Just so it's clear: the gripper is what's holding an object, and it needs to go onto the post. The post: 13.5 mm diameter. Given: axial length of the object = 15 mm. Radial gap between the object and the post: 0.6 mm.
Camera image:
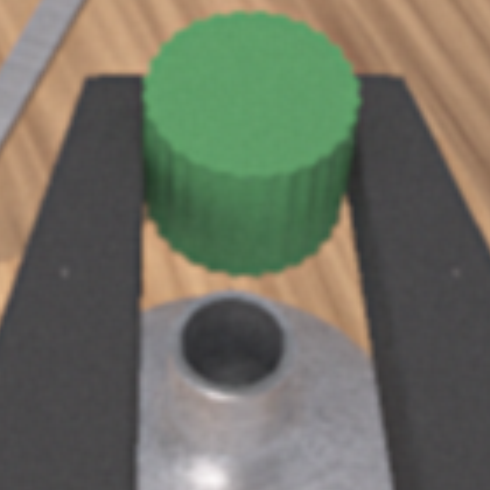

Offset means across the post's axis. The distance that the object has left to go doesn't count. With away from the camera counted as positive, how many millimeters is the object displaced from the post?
1.2 mm
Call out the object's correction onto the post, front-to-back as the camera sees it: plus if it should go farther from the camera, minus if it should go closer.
-1.2 mm
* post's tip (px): (232, 341)
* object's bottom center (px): (243, 193)
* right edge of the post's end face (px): (297, 345)
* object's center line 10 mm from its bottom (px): (248, 128)
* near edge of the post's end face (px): (229, 398)
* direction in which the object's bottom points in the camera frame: [-0.01, 0.64, 0.77]
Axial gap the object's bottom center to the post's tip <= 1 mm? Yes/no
no
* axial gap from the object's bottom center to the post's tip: 2.37 cm
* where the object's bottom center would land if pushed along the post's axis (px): (236, 332)
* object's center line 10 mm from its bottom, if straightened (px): (247, 125)
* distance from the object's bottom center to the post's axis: 0.12 cm
